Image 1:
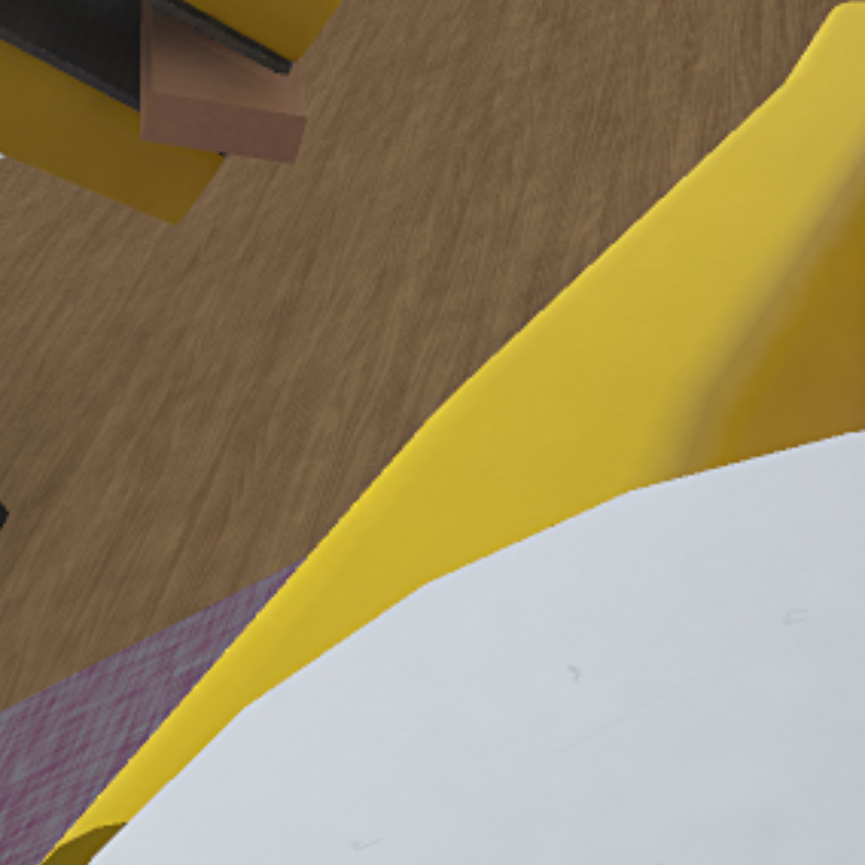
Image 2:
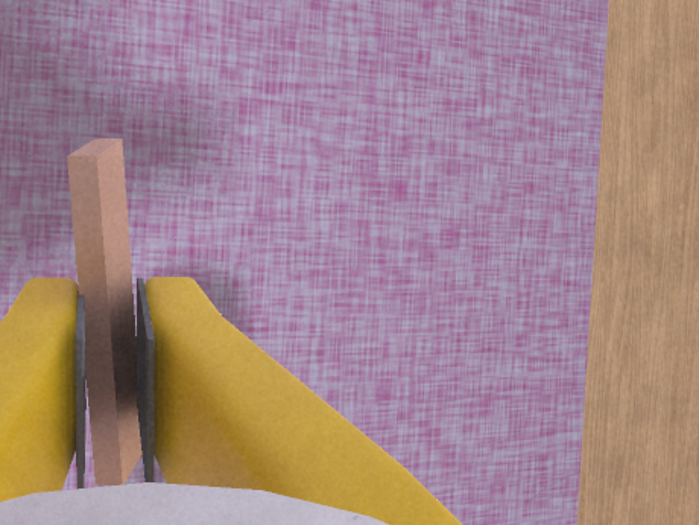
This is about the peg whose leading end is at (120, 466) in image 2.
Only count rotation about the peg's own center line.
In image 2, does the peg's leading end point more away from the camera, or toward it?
Away
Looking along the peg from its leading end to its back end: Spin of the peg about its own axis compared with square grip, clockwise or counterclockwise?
Counterclockwise
